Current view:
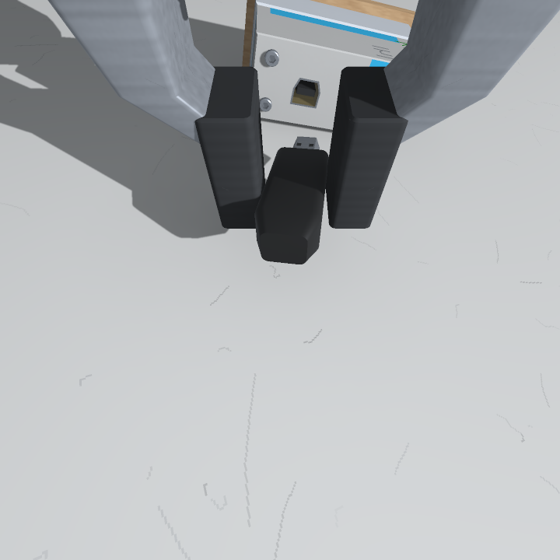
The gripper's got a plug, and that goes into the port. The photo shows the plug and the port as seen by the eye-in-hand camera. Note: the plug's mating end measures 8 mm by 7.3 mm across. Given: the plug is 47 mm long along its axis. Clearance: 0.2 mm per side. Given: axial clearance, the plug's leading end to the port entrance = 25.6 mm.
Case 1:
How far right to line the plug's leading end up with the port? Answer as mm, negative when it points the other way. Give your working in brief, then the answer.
Tip at x=306, y=148, port at x=306, y=93
Gap along the axis ≈ 25.6 mm
Pushed straight in, it lands at x=300, y=104
Its miss has a component of 7.0 px left
Scale that way ≈ 2.93 px/mm
Offset = 7.0 / 2.93 = 2.4 mm
Final answer: 2.4
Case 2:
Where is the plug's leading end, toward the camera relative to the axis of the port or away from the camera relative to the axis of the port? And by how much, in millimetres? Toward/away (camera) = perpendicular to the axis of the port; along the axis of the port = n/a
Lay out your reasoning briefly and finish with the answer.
Tip at x=306, y=148, port at x=306, y=93
Gap along the axis ≈ 25.6 mm
Pushed straight in, it lands at x=300, y=104
Its miss has a component of 9.7 px away from the camera
Scale that way ≈ 2.94 px/mm
Offset = 9.7 / 2.94 = 3.3 mm
Final answer: Away, 3.3 mm
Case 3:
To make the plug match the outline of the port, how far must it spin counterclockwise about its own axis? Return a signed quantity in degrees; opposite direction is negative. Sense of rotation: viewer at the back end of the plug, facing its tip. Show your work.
Across its tip, its midline runs from x=293, y=147 to x=319, y=149
Matched to the port, that would run from x=293, y=145 to x=319, y=152
So it's rolled about 11° counterclockwise
Final answer: -11
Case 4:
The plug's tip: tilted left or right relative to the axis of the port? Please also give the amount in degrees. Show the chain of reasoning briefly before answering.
Tip at x=306, y=148
30 mm back along its center line: x=294, y=203
If it were straight, that would be at x=315, y=220
The difference has a component of 18.2 px left
At about 4.07 px/mm, that's 18.2 / 4.07 = 4.5 mm
Its back end leans asin(4.5 / 30) = 9° that way, so its tip points right
Final answer: Right, 9°
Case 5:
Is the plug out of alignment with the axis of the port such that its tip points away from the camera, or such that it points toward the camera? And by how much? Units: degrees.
Away, 12°
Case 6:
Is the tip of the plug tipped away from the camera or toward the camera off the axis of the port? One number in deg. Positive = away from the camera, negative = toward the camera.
12
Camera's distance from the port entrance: 12.4 cm
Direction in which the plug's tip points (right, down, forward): [0.15, -0.72, 0.68]
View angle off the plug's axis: 24°
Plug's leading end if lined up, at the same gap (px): x=312, y=137
